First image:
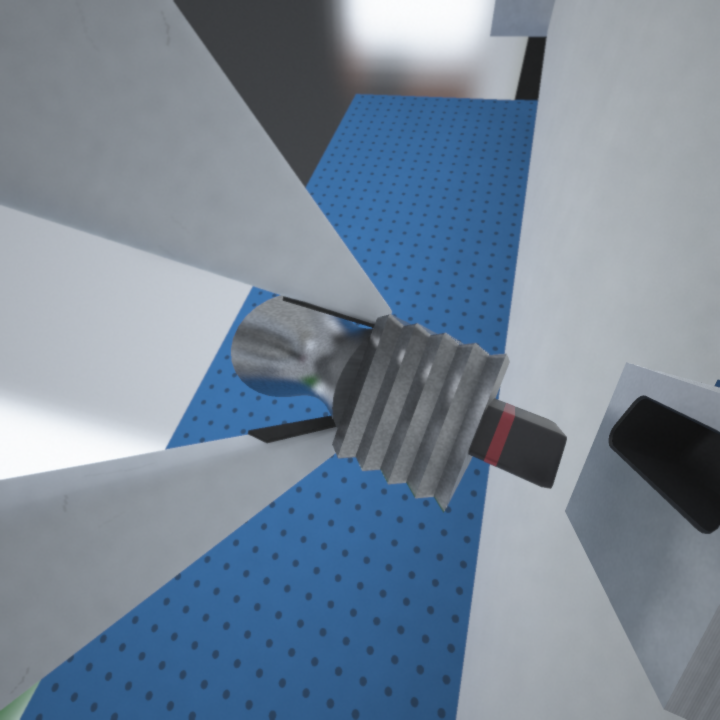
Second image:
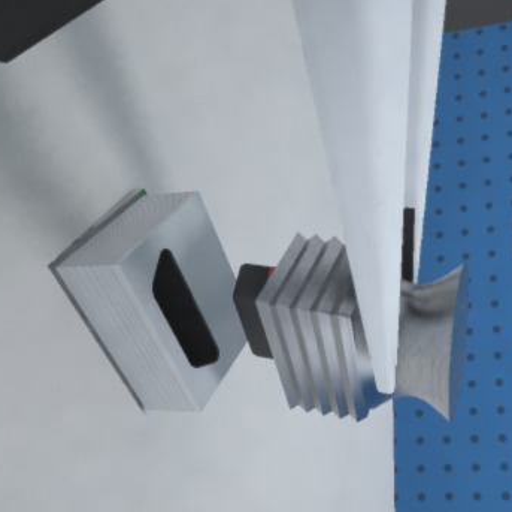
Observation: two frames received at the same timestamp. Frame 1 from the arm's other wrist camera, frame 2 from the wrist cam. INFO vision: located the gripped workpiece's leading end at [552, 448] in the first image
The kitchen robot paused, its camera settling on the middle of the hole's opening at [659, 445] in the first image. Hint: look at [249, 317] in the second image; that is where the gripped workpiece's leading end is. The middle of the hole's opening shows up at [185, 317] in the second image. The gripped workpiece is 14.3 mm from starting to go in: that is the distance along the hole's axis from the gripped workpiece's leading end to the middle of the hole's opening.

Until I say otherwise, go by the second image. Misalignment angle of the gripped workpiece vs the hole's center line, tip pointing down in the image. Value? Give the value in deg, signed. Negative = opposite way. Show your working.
Tip at [249, 317]
50 mm back along its center line: [411, 342]
If it were straight, that would be at [410, 314]
The difference has a component of 28.3 px down in the image
At about 3.61 px/mm, that's 28.3 / 3.61 = 7.8 mm
Its tail end leans asin(7.8 / 50) = 9° that way, so its tip points up in the image
So: -9
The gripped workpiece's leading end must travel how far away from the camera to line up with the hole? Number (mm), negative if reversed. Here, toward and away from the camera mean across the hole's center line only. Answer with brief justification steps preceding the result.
The second image: tip at [249, 317], hole at [185, 317]
The first image: tip at [552, 448], hole at [659, 445]
Let g be the gap along the axis, d the offset away from the second image's camera, and s the offset downward in the second image
s ≈ 0.3 mm
In the second image it looks 18.1 mm out along the axis: 0.8 g + 0.6 d = 18.1
In the first image it looks 7.3 mm across the axis (down is positive): 0.68 d - 0.73 s = 7.3
Solving: g = 14.3 mm, d = 11.1 mm
So: -11.1
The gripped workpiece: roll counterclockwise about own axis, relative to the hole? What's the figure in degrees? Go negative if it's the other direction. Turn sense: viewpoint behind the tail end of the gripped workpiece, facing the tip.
7
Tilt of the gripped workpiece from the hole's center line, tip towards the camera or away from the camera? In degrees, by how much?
4° towards
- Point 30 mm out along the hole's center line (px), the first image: [492, 393]
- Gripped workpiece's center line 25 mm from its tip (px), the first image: [440, 402]
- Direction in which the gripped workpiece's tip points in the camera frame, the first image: [0.87, 0.35, -0.36]
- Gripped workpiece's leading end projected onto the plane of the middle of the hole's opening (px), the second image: [208, 318]
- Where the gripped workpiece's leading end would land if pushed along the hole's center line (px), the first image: [625, 472]
